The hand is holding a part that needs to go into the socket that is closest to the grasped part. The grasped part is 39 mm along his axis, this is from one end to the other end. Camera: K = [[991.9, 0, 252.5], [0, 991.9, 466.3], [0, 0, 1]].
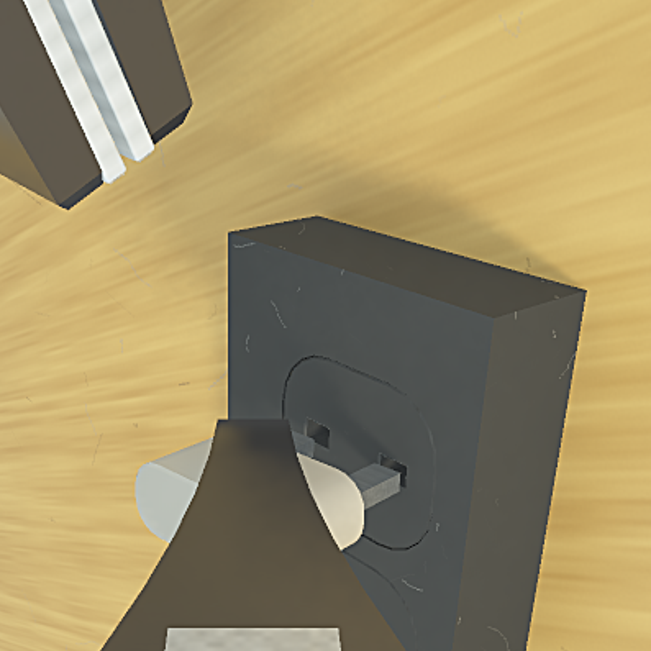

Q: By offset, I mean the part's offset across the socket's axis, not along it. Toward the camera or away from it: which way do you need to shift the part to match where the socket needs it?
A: Away
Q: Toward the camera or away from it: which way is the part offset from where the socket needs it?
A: Toward
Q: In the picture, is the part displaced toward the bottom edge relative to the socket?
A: Yes
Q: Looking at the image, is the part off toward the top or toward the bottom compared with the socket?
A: It's off toward the bottom of the image.
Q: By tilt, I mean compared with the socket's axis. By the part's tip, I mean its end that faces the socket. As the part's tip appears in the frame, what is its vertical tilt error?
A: Tip tilted up
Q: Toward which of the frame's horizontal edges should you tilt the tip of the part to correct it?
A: Toward the bottom edge
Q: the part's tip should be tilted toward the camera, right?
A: yes
